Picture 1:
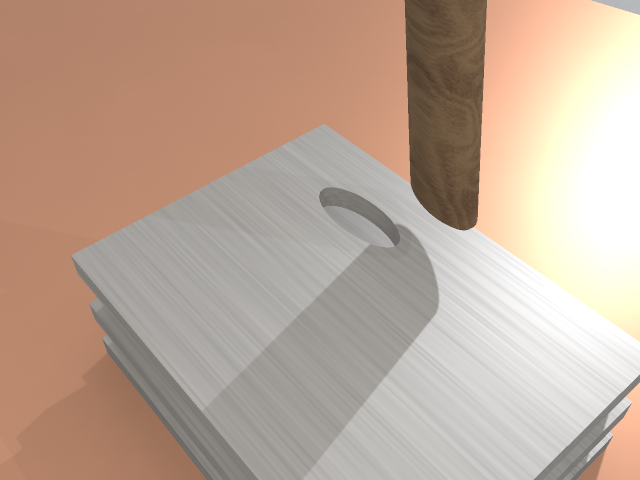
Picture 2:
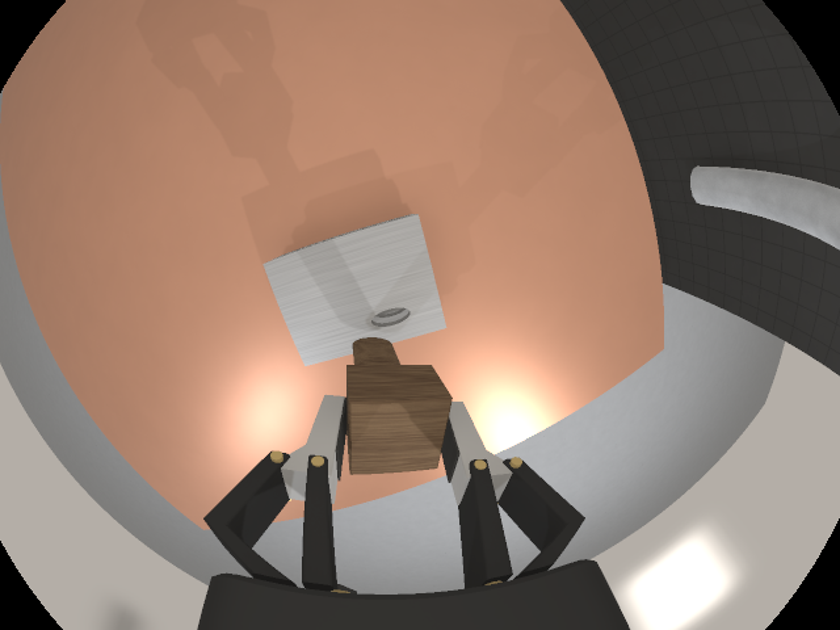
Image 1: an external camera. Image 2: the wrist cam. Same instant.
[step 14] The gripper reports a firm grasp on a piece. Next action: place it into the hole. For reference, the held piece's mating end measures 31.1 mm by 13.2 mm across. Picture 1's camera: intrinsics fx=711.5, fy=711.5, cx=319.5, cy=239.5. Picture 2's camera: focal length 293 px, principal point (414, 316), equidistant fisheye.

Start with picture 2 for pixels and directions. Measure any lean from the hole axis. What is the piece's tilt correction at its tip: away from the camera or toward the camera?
The tip needs 3° toward the camera.
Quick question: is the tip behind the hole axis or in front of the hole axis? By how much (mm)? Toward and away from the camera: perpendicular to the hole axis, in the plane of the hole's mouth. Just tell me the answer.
Behind, 18.8 mm
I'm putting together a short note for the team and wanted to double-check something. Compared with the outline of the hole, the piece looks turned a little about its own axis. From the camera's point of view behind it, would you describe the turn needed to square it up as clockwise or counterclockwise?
Counterclockwise
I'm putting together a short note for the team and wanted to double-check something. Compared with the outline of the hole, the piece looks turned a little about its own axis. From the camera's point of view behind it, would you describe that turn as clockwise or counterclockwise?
Clockwise
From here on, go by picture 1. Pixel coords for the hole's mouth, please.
(358, 216)
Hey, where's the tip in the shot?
(442, 200)
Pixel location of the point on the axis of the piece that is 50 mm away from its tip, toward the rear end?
(443, 26)
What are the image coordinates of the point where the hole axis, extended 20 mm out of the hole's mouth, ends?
(360, 162)
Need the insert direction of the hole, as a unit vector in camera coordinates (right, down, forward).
[0.01, 0.70, 0.71]
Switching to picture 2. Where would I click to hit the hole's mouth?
(390, 317)
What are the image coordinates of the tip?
(372, 344)
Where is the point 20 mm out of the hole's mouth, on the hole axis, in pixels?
(391, 327)
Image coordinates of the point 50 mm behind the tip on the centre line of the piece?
(380, 376)
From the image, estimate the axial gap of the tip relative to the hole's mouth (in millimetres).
11.1 mm
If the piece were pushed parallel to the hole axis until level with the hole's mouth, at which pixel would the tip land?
(372, 338)
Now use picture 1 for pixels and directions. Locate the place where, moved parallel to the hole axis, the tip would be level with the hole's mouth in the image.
(438, 229)
